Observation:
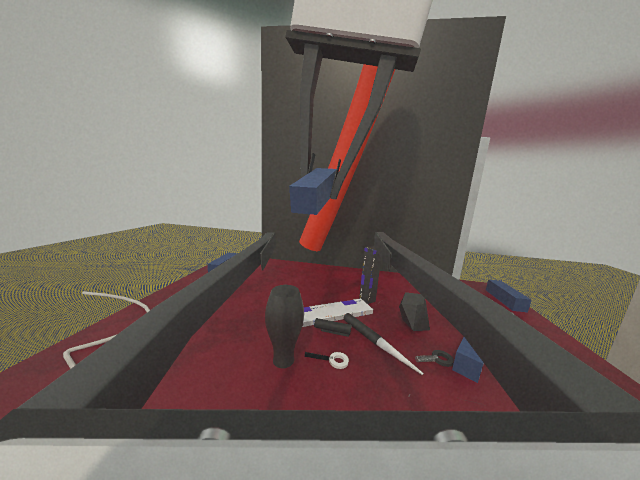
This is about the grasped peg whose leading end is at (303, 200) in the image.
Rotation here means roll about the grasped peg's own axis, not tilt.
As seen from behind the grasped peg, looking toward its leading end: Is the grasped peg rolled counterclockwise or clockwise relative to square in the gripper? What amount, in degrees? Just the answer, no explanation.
Clockwise, 10°
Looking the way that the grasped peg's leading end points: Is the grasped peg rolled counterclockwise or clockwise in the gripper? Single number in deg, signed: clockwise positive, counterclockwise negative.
10
